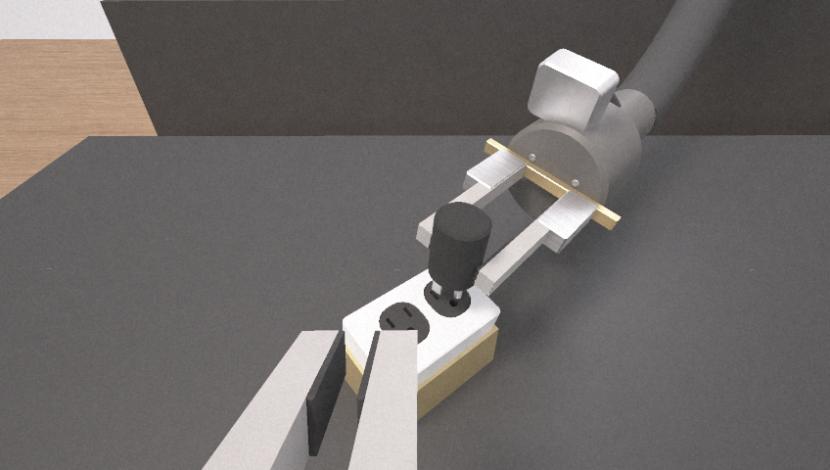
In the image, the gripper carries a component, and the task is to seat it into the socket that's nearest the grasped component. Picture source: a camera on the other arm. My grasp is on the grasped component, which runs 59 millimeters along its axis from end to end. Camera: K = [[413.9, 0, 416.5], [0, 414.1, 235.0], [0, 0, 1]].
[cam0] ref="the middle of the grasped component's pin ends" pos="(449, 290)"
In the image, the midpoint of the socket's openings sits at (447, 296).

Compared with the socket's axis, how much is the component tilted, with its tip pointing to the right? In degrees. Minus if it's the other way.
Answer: 5
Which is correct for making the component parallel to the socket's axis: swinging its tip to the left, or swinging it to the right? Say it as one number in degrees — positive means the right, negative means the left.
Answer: -5
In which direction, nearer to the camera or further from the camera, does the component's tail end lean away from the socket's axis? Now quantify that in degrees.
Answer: 3° further
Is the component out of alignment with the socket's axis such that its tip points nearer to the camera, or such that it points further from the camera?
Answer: Nearer
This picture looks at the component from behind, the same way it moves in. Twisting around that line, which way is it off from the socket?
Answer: Counterclockwise.
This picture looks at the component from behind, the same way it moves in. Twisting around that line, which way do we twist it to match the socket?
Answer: Clockwise.
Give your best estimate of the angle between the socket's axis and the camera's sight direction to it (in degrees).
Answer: 35
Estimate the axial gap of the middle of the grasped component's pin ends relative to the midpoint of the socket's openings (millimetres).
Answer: 7
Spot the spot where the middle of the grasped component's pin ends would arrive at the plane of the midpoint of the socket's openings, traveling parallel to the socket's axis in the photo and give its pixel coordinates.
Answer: (447, 297)
